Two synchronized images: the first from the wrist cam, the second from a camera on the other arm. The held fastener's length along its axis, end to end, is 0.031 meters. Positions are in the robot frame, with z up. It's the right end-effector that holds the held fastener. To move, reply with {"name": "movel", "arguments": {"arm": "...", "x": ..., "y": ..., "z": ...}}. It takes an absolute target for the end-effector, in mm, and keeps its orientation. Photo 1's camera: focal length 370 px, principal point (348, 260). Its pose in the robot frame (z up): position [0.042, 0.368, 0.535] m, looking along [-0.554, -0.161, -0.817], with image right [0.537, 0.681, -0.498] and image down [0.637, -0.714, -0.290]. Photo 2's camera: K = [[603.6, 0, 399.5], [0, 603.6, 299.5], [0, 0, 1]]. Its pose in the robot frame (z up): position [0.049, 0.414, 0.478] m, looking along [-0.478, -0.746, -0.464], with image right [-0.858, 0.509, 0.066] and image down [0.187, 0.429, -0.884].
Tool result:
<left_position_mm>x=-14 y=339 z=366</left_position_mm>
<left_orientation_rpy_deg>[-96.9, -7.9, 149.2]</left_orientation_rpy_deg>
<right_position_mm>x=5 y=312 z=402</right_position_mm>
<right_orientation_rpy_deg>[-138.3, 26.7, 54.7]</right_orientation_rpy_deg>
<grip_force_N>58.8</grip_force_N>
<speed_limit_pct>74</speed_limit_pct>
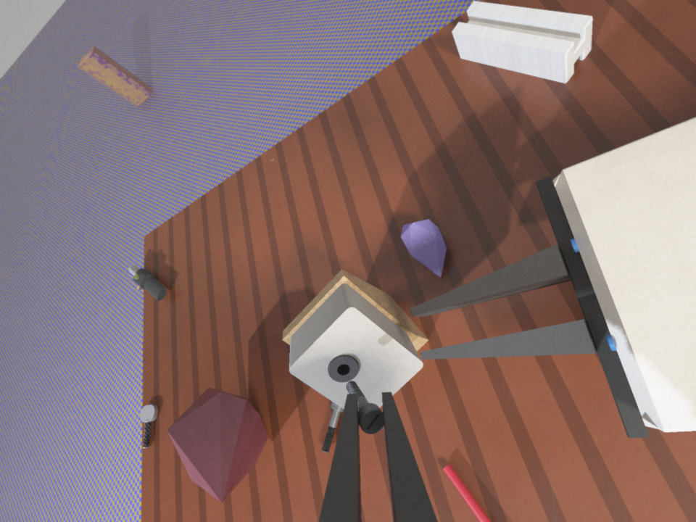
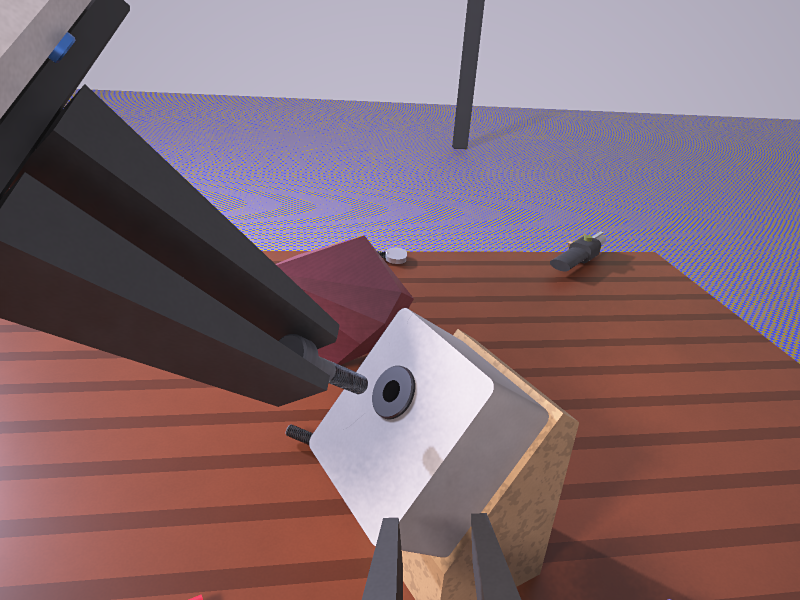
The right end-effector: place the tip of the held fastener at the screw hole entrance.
{"name": "movel", "arguments": {"arm": "right", "x": -5, "y": 311, "z": 396}}
